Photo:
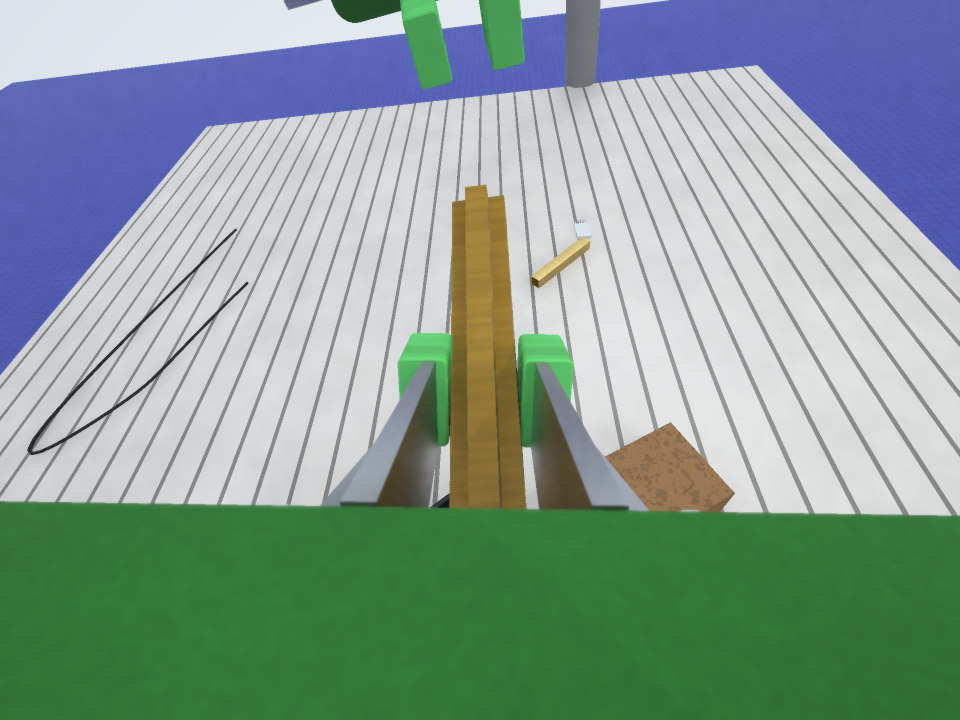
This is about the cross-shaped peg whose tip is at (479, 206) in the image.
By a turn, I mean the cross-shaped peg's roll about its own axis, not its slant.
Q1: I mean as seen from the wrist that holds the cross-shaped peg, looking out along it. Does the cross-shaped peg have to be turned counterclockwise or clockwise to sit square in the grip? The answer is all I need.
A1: clockwise
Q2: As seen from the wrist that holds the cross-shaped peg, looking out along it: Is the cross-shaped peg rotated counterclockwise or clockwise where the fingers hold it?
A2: counterclockwise
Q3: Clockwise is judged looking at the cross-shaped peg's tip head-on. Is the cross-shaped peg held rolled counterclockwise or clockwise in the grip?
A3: clockwise
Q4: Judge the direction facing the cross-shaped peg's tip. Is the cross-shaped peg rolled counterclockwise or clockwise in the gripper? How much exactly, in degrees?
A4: clockwise, 7.6 deg
